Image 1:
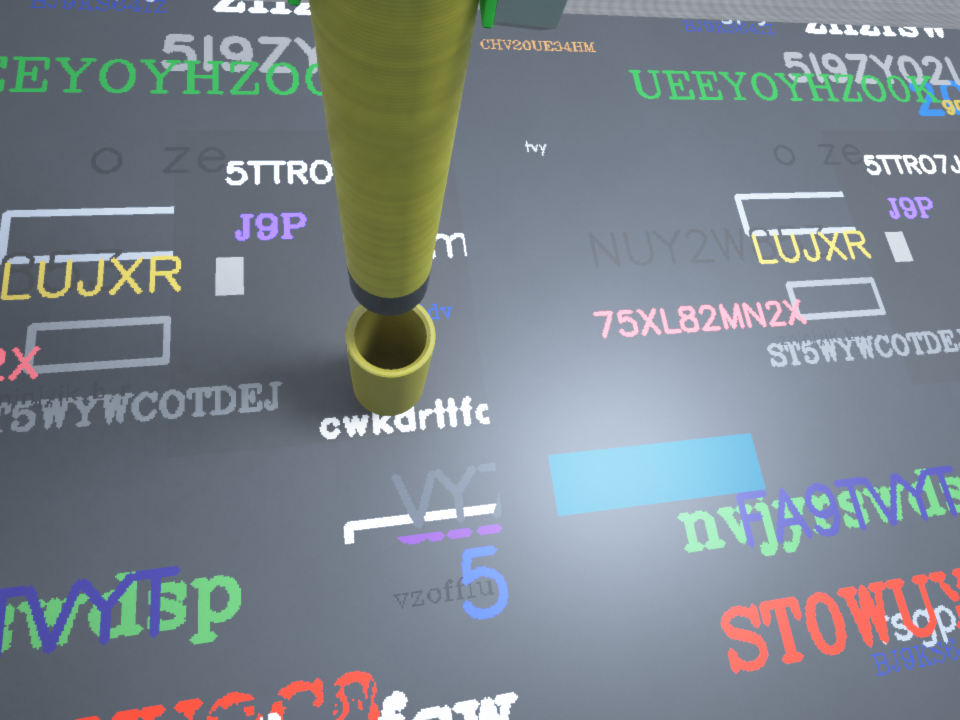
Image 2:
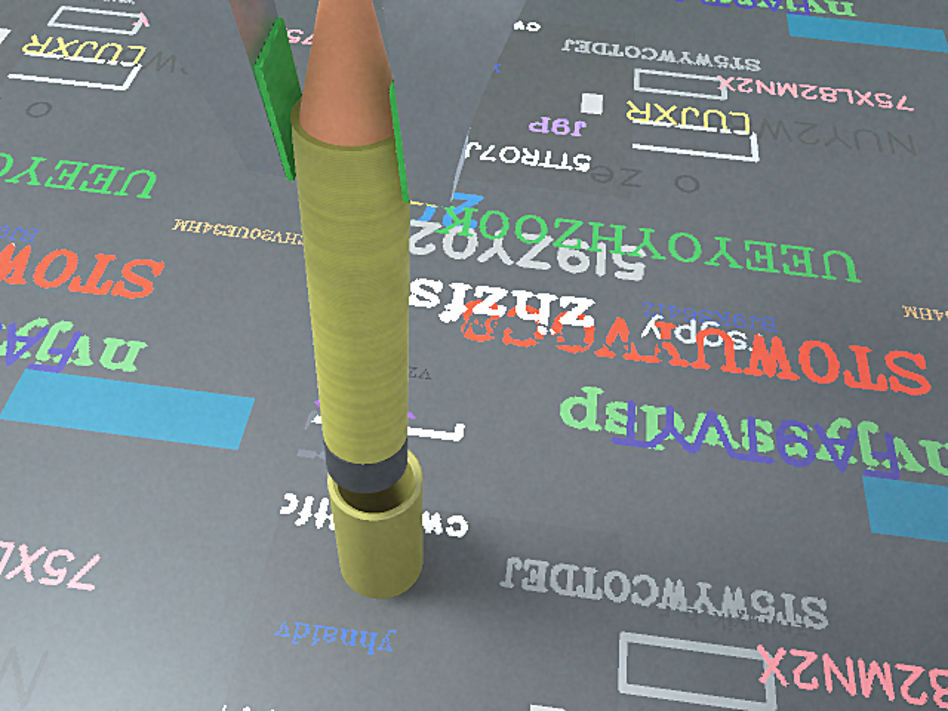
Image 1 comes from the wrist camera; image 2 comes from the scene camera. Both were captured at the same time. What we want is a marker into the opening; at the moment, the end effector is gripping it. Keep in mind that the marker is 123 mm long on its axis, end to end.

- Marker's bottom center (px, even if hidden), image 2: x=367, y=461
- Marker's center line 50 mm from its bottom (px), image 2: x=360, y=309
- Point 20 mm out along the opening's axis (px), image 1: x=392, y=303
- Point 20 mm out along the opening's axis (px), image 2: x=372, y=432

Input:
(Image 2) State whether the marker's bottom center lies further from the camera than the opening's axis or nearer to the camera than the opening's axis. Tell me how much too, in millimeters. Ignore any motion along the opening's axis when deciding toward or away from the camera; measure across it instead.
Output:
Nearer, 7 mm

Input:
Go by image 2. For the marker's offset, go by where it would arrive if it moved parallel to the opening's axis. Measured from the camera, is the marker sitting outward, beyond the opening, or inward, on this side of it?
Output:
Inward
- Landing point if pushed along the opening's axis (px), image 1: x=388, y=310

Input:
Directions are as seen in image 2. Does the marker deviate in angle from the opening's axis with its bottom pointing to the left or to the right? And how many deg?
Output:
Left, 1°

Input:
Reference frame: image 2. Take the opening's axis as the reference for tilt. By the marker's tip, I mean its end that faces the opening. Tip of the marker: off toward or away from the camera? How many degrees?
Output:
Toward, 3°

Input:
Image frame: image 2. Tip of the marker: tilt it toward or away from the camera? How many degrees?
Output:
Away, 3°
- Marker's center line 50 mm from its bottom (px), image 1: x=391, y=156
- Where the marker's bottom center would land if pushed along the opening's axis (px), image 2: x=370, y=501

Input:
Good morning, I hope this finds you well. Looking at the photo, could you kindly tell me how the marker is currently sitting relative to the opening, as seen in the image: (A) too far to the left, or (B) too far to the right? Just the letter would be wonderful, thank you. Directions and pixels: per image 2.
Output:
A

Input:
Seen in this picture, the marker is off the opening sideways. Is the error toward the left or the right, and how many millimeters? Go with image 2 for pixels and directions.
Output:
Toward the left, 2 mm
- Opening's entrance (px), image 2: x=375, y=477
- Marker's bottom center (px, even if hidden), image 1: x=389, y=280
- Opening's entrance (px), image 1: x=390, y=334
